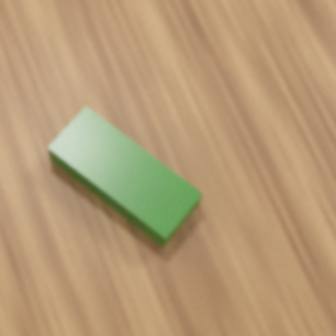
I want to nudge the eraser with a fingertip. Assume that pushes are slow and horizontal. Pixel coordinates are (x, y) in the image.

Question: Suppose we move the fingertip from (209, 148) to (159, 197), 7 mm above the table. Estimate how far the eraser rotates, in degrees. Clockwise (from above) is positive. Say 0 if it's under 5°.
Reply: 34
